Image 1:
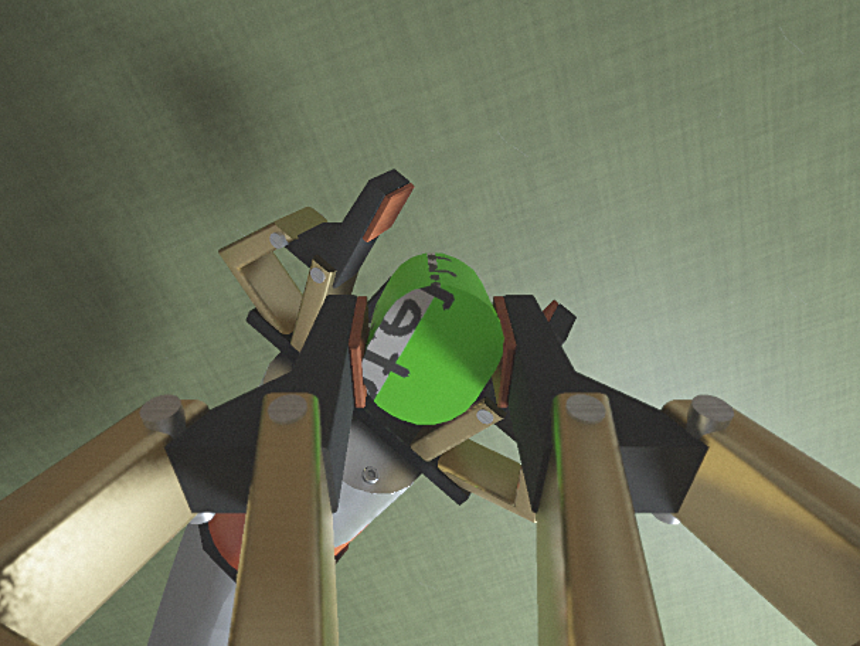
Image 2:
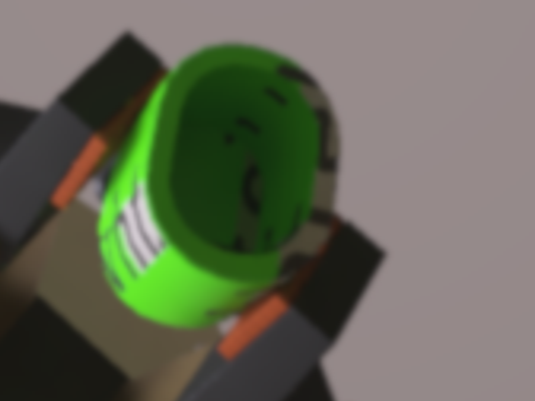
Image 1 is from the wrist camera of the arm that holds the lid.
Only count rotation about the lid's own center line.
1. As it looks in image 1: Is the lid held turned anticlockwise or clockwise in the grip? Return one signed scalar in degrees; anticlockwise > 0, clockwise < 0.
-29

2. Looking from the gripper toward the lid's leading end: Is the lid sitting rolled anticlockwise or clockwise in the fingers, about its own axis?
Clockwise

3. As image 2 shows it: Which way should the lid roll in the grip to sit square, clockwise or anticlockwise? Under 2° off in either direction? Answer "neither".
Clockwise
